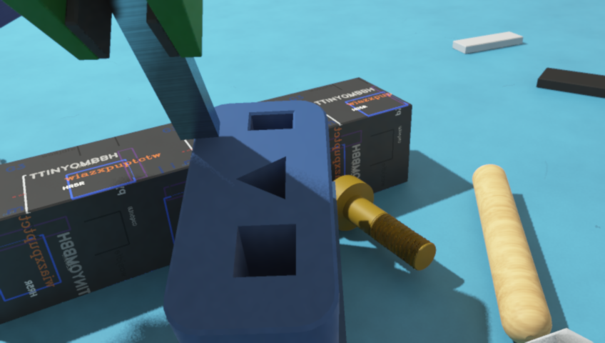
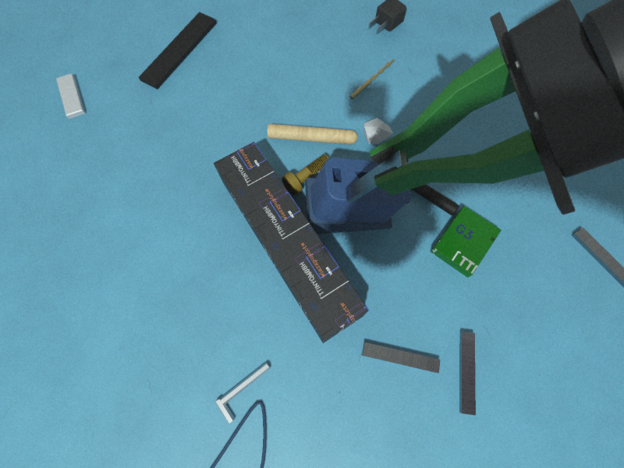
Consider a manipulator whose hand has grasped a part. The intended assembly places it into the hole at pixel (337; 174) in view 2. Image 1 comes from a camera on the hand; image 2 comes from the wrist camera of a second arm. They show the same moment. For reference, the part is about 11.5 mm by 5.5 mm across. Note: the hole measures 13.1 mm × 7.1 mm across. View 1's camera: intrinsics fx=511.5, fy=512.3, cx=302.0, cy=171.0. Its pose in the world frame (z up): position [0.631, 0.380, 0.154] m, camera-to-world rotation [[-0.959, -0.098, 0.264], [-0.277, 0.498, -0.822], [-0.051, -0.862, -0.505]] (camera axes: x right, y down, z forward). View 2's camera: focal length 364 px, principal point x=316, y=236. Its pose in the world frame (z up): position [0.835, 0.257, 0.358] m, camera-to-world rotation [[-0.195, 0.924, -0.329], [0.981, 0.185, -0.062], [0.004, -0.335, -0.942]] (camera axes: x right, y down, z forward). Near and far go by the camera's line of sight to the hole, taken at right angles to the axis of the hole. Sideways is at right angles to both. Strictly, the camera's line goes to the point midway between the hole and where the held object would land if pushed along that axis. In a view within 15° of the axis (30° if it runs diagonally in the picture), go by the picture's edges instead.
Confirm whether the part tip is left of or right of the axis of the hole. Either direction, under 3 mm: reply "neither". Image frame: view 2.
right
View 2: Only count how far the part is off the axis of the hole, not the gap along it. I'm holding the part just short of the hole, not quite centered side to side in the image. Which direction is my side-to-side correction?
Leftward.
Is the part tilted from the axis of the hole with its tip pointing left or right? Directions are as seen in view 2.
left
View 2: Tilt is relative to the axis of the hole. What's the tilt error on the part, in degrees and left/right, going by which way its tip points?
10° left
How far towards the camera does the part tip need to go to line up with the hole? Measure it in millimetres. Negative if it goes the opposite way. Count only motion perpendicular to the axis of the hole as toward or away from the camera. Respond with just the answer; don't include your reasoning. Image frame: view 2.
-11.8
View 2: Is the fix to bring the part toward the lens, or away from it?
Away from the lens, 11.8 mm.
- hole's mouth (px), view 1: x=271, y=120
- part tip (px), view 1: x=200, y=131
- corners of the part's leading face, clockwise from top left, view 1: x=182, y=125, x=220, y=122, x=219, y=137, x=180, y=140
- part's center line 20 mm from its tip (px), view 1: x=179, y=86
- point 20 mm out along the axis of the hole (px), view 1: x=264, y=66
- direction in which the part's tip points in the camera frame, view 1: [0.11, 0.53, 0.84]
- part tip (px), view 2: x=348, y=195
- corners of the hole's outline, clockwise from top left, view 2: x=332, y=167, x=340, y=168, x=342, y=181, x=334, y=181
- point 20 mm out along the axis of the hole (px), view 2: x=346, y=162
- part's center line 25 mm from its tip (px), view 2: x=366, y=183
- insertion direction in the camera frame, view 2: [-0.30, 0.34, 0.89]
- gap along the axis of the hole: 2.8 mm
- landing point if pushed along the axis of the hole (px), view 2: x=347, y=197
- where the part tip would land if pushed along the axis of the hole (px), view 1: x=202, y=138
